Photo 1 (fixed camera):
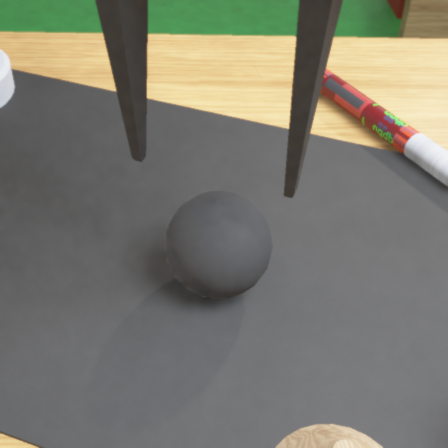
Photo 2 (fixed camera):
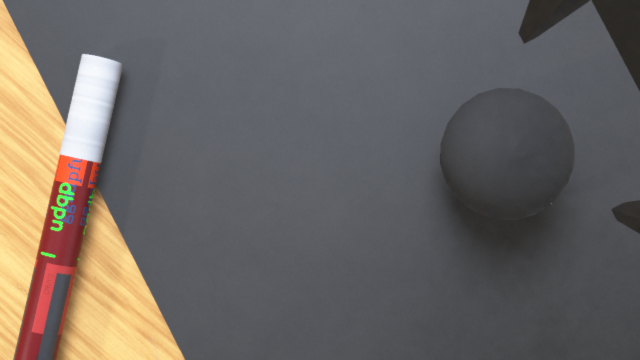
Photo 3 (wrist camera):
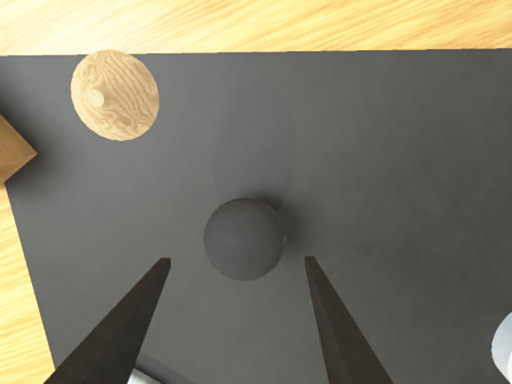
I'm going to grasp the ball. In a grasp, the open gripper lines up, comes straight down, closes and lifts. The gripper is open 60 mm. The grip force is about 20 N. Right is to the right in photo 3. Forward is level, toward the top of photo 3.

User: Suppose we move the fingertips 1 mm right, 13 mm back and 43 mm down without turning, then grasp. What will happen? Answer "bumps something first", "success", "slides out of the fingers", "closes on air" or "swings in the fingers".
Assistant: success

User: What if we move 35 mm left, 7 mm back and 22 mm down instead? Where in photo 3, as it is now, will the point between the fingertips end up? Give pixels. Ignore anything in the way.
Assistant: (173, 250)

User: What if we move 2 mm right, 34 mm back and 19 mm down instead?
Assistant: (244, 298)

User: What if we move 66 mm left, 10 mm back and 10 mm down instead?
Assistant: (103, 268)

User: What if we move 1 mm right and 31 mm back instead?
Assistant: (240, 318)

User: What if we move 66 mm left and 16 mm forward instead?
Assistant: (85, 228)

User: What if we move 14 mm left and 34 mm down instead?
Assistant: (216, 228)

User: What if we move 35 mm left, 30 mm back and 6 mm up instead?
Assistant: (162, 324)
